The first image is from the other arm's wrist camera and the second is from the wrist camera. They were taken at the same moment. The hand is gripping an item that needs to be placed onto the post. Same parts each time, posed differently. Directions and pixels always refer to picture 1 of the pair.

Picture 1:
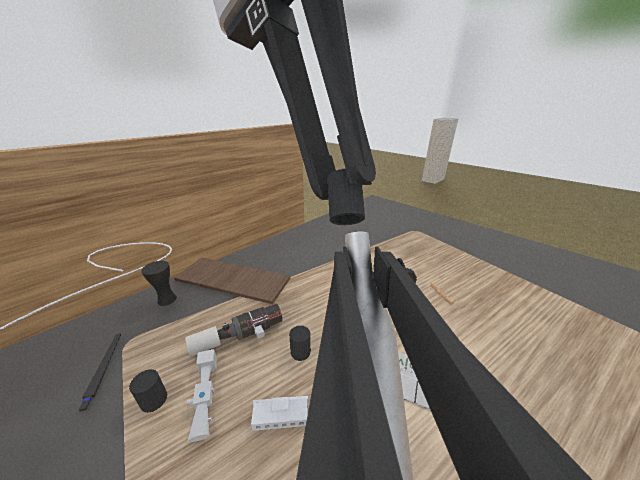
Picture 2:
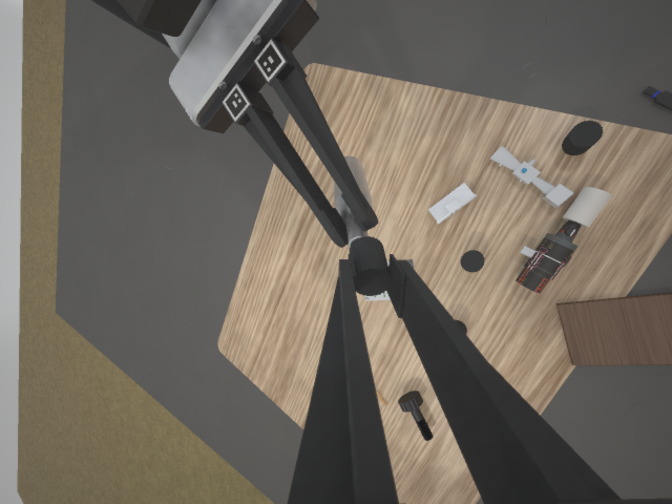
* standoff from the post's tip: 8.4 mm

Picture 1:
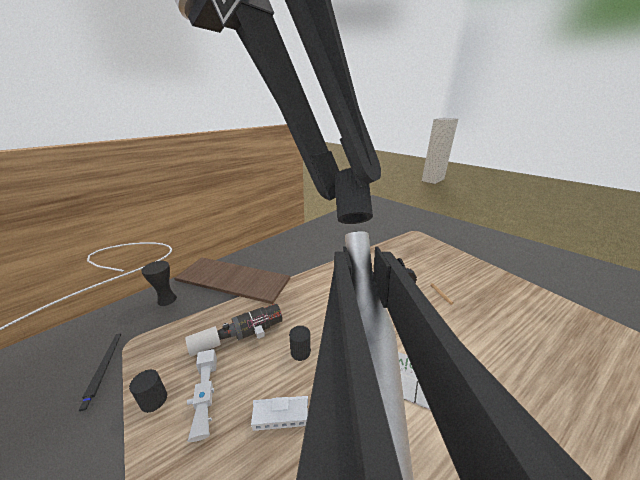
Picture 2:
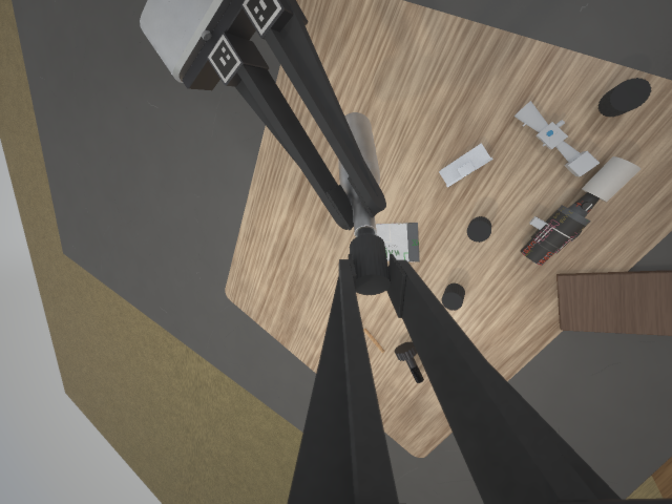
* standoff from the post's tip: 8.8 mm
